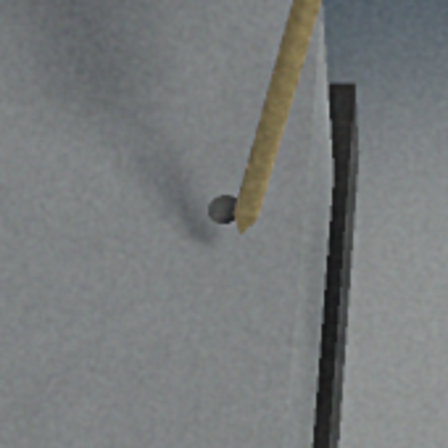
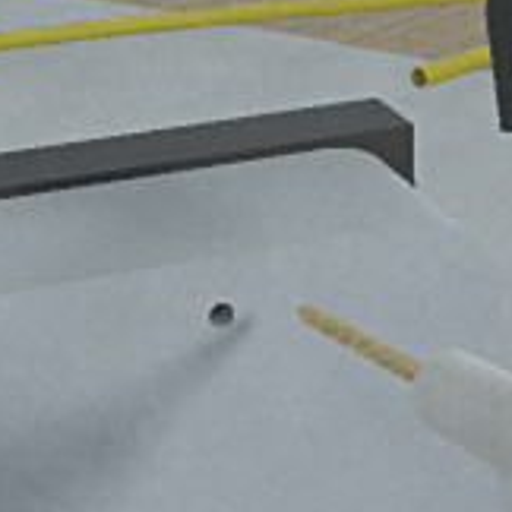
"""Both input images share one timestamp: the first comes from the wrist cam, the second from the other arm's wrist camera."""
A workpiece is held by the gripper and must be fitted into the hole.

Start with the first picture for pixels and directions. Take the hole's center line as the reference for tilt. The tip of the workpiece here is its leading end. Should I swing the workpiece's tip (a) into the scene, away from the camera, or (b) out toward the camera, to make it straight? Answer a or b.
b

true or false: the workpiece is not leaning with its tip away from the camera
false

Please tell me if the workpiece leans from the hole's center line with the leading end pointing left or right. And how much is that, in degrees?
Left, 12°

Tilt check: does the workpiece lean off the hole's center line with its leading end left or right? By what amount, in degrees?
Left, 12°

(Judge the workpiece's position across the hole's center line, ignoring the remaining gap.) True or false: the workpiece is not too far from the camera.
True
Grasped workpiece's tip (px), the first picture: (240, 233)
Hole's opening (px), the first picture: (224, 209)
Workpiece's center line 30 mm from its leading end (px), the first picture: (295, 40)
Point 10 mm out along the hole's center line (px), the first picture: (216, 148)
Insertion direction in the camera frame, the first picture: [-0.02, 0.71, 0.71]
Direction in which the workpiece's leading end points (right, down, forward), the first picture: [-0.23, 0.67, 0.70]
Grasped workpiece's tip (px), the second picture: (298, 308)
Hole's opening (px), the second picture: (221, 315)
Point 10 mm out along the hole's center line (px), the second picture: (247, 350)
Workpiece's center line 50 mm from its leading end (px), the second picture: (490, 414)
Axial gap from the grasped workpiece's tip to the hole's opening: 7.4 mm
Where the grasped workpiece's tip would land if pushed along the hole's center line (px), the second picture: (278, 284)
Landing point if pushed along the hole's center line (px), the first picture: (246, 277)

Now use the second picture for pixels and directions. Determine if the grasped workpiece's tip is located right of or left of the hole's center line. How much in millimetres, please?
Right, 7.0 mm
